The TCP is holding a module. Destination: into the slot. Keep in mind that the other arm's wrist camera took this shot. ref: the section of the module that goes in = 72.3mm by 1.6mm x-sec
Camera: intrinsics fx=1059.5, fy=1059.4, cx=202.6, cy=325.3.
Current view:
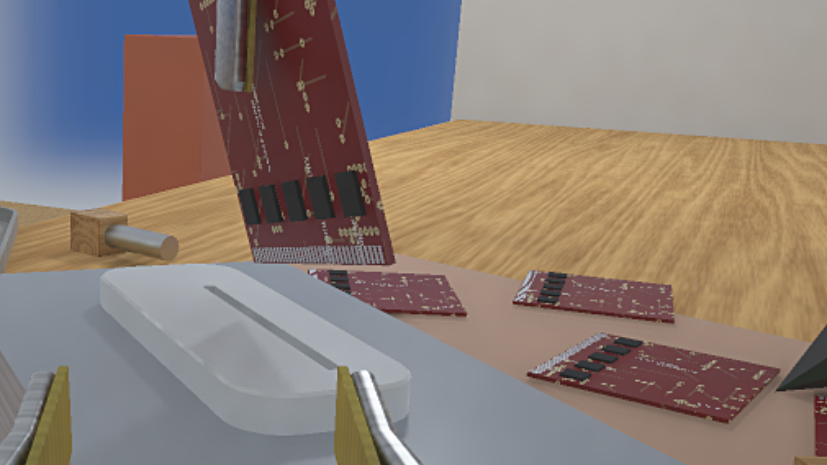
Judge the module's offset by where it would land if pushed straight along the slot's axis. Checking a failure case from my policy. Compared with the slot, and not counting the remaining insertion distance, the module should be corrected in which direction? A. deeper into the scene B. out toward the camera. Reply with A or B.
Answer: A
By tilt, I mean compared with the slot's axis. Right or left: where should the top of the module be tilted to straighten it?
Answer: right
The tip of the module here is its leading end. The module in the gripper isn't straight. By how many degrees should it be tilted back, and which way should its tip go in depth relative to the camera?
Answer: 5.9°, tip away from the camera
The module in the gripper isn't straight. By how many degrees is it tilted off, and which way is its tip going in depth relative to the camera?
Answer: 5.9°, tip toward the camera
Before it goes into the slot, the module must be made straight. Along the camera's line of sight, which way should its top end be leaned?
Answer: Toward the camera
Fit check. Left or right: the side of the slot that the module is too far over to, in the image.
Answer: Right
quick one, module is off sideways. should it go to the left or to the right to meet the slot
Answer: to the left
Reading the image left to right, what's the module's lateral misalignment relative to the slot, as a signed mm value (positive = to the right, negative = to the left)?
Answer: +10.9 mm
